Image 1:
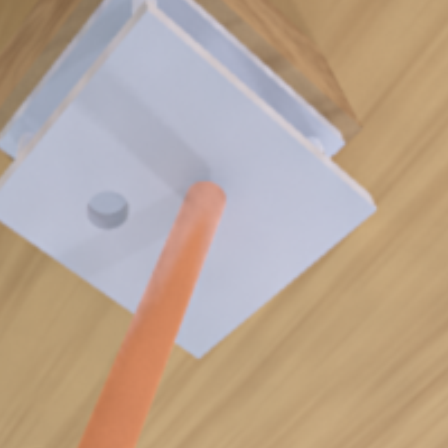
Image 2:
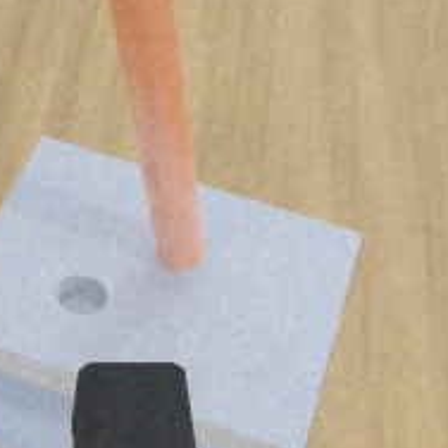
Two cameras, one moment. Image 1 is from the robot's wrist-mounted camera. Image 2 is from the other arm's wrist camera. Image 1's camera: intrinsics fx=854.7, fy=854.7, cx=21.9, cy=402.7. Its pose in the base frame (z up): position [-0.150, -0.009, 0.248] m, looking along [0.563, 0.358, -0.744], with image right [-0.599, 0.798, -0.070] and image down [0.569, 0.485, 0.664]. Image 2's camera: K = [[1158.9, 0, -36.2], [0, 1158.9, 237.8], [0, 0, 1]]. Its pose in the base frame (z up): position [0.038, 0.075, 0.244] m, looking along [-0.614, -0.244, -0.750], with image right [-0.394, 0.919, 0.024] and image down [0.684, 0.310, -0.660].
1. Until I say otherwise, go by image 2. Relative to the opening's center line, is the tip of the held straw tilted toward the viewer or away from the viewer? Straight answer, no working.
Away
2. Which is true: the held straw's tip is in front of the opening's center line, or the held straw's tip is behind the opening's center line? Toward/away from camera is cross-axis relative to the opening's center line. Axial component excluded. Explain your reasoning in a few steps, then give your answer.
Image 2: tip at (180, 250), opening at (81, 294)
Image 1: tip at (206, 198), opening at (107, 210)
Let g be the gap along the axis, d the offset away from image 2's camera, and s the offset to the right in image 2
s ≈ 14.9 mm
In image 2 it looks 10.4 mm out along the axis: 0.63 g + 0.77 d - 0.05 s = 10.4
In image 1 it looks -1.7 mm out along the axis: 0.48 g - 0.74 d + 0.47 s = -1.7
Solving: g = 1.8 mm, d = 13.0 mm
So: Behind
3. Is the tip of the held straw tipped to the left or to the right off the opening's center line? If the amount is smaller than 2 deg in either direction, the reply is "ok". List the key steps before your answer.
Tip at (180, 250)
50 mm back along its center line: (153, 78)
If it were straight, that would be at (237, 20)
The difference has a component of 71.5 px to the left
At about 7.23 px/mm, that's 71.5 / 7.23 = 9.9 mm
Its rear end leans asin(9.9 / 50) = 11° that way, so its tip points to the right
So: Right
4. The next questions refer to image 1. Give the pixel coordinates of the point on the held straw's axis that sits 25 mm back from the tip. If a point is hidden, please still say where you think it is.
(174, 277)
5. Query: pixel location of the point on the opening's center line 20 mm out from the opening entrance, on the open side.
(108, 263)
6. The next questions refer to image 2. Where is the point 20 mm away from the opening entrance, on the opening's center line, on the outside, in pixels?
(94, 215)
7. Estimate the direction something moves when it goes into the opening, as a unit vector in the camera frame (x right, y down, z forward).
[-0.02, 0.66, 0.75]
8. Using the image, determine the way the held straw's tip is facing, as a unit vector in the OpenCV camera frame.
[0.23, 0.48, 0.84]
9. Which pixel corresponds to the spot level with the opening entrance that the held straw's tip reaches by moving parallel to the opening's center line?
(178, 256)
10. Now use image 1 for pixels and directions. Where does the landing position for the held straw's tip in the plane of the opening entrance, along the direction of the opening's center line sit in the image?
(205, 194)
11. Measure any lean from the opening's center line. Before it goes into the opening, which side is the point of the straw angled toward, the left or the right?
It's angled toward the right.
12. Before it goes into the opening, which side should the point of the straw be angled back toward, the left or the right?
It should be angled back toward the left.
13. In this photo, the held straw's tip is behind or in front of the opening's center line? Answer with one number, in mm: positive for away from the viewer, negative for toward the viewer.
-0.7
